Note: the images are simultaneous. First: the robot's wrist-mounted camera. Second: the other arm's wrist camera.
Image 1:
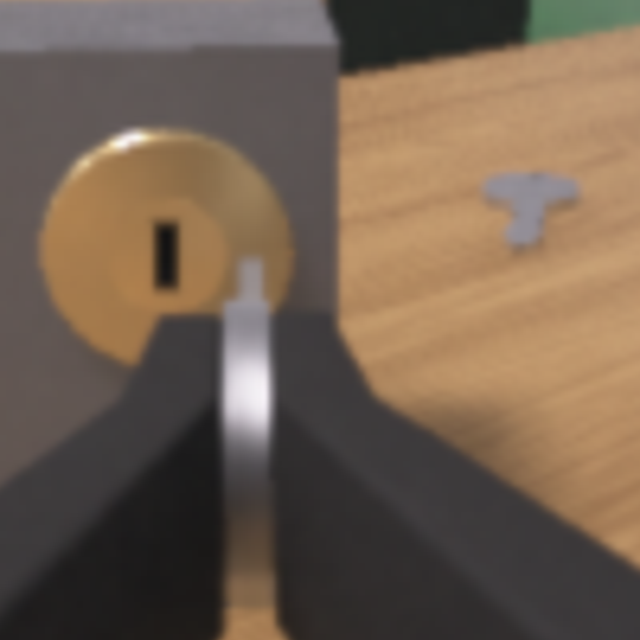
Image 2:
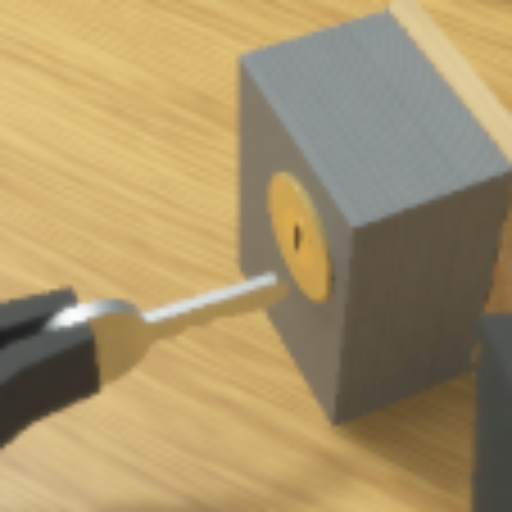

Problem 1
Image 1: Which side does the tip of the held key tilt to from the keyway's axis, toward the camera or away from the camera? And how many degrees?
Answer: away, 2°
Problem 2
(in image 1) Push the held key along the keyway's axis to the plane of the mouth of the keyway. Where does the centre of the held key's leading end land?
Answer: (251, 264)
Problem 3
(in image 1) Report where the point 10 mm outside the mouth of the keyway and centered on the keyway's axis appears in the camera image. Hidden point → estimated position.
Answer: (162, 285)
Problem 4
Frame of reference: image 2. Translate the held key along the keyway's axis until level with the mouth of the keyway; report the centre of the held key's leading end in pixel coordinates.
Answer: (317, 274)
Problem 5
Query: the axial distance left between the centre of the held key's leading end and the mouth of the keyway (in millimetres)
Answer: 7.5 mm
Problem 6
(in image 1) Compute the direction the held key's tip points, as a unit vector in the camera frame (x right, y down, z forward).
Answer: [0.01, -0.15, 0.99]
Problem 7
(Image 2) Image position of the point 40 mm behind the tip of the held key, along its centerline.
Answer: (111, 341)
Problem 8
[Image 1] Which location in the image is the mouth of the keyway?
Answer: (166, 256)
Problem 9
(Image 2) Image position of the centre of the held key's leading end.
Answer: (286, 285)
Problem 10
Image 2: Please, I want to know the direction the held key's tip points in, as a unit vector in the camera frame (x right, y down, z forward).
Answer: [0.92, -0.25, 0.31]
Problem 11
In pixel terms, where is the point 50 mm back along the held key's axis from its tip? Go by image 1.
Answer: (248, 483)
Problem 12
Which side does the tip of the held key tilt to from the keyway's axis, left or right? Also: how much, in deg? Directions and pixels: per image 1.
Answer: right, 1°
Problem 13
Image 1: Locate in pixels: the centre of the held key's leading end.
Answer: (252, 286)
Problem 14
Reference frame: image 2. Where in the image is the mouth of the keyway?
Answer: (297, 238)
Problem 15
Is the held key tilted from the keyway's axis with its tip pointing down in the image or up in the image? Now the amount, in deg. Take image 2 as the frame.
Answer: down, 2°
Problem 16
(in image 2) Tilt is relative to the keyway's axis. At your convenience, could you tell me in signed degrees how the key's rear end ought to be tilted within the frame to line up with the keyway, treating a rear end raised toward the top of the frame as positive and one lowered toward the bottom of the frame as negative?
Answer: -2°
